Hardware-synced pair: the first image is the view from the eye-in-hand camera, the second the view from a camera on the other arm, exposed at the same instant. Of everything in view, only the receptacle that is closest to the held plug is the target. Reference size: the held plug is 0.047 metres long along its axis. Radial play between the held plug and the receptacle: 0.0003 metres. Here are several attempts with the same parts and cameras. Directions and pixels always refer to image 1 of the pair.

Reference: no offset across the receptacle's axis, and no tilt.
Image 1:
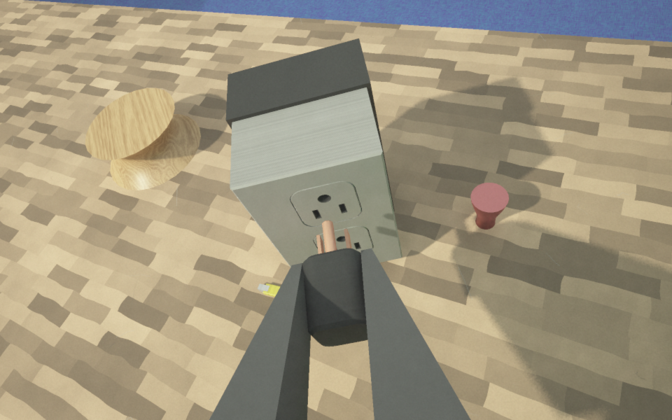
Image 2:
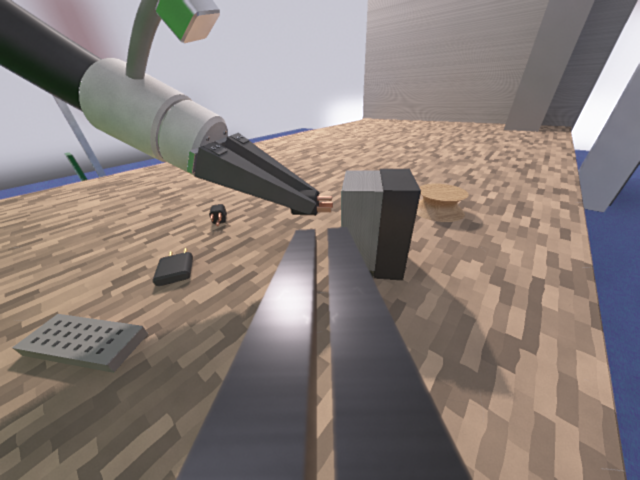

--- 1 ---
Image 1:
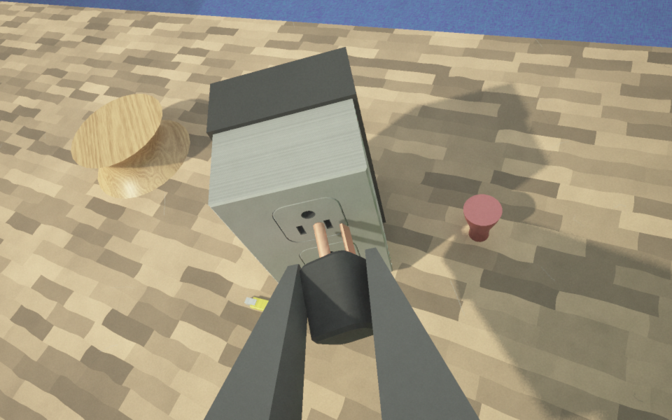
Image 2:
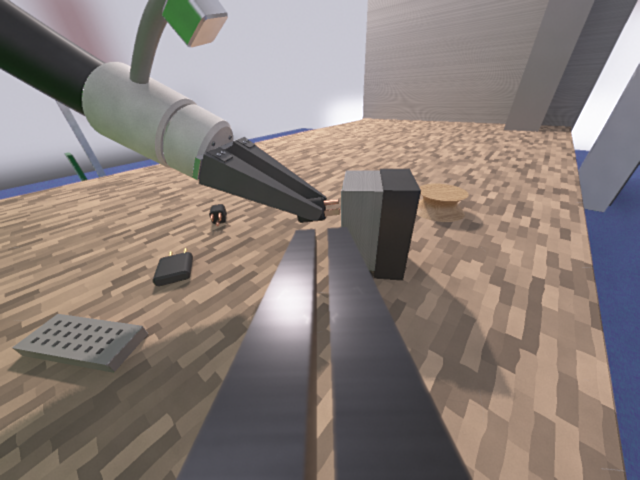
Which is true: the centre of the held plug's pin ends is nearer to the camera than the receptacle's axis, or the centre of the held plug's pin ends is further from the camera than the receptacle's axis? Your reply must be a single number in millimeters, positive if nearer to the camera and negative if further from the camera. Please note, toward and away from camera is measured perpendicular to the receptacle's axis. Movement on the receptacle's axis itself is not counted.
0
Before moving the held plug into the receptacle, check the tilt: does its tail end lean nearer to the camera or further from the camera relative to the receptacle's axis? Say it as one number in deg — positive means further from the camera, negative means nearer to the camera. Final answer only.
6
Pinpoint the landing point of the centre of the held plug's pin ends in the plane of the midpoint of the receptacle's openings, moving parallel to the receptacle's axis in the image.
(325, 220)
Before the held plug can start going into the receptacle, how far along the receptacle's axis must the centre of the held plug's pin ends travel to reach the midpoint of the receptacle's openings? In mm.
4 mm

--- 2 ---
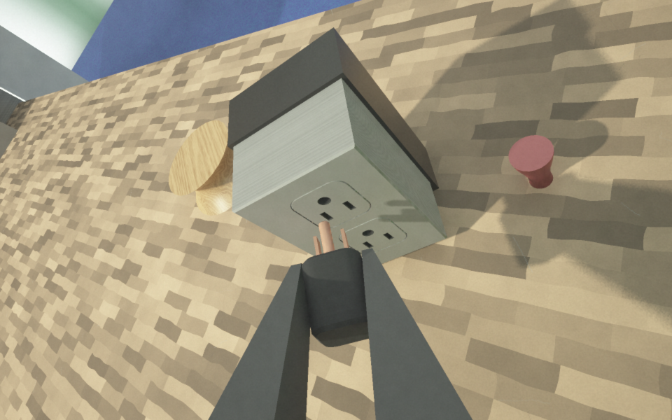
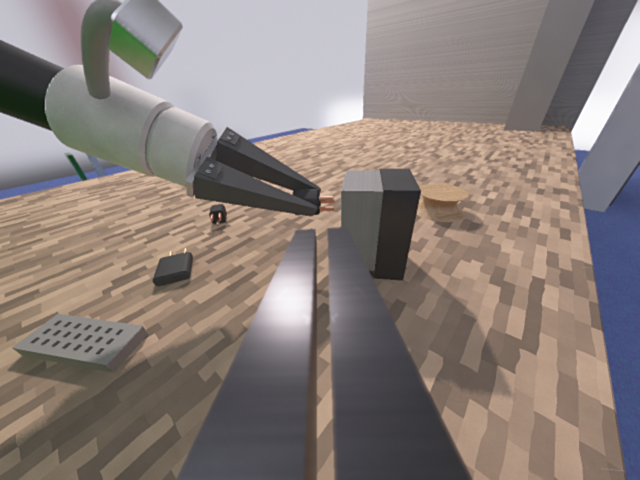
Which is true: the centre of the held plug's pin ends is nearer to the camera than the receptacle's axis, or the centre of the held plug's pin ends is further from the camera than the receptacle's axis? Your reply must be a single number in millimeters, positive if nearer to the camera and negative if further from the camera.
-1
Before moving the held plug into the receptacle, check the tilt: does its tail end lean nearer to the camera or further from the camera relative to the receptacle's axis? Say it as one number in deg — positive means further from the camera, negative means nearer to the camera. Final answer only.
0
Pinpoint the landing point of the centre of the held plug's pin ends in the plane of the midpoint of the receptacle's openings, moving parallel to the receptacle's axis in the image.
(324, 209)
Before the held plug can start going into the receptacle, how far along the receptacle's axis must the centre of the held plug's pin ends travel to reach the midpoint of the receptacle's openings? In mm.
11 mm

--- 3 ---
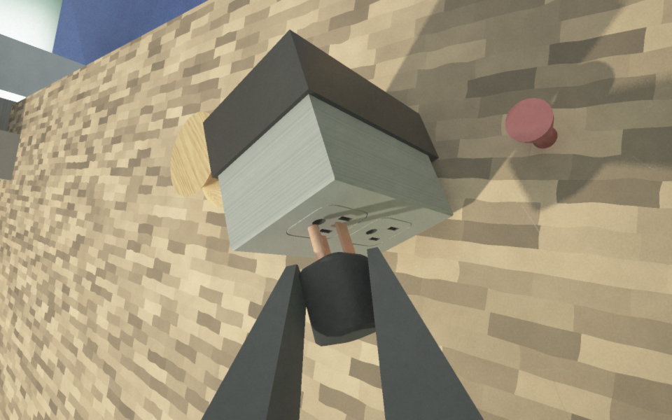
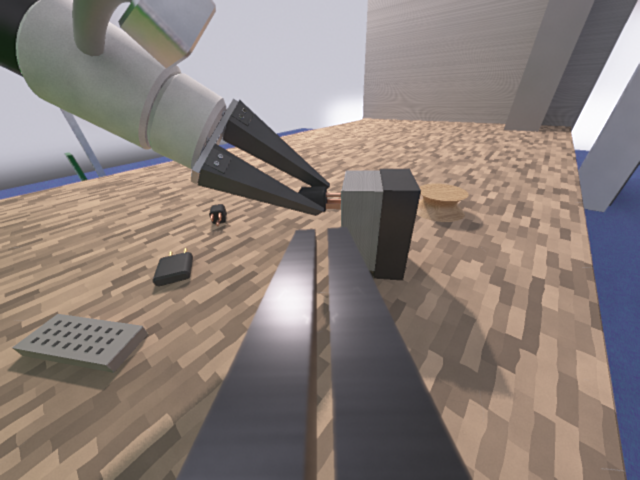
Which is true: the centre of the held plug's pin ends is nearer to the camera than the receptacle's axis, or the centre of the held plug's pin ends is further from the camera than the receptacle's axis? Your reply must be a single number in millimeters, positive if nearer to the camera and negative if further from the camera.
3
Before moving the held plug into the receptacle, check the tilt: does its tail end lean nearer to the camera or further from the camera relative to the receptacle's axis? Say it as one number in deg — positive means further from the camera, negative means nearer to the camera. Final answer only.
0
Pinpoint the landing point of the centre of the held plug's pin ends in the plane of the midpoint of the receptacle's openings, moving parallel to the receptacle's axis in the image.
(320, 222)
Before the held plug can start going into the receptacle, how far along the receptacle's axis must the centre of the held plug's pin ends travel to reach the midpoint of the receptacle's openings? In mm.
3 mm

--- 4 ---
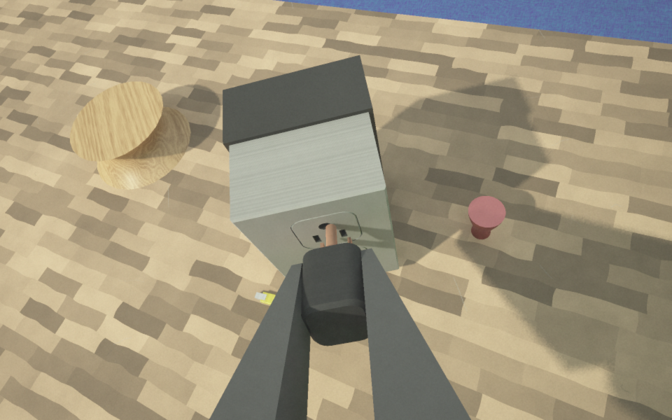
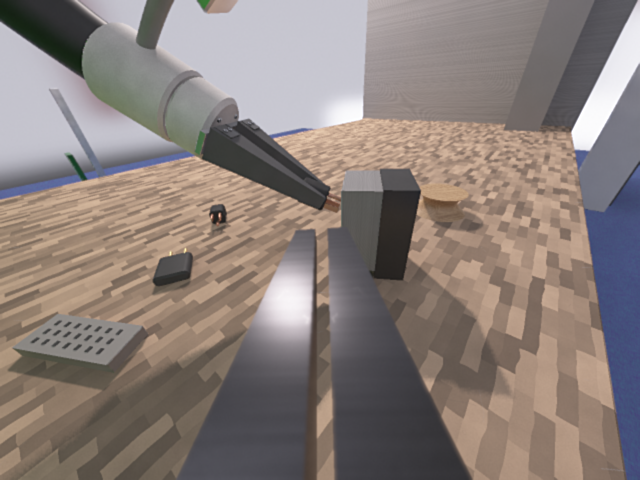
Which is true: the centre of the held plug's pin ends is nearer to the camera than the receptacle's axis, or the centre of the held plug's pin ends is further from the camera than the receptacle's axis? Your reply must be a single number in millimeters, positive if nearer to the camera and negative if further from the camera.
0
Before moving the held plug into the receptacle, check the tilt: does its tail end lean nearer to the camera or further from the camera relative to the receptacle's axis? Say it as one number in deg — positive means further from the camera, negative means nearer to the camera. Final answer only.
-21
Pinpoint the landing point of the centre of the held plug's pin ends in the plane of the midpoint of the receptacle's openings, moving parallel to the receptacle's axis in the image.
(333, 230)
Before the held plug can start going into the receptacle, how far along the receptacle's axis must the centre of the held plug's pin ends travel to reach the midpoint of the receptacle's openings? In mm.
3 mm
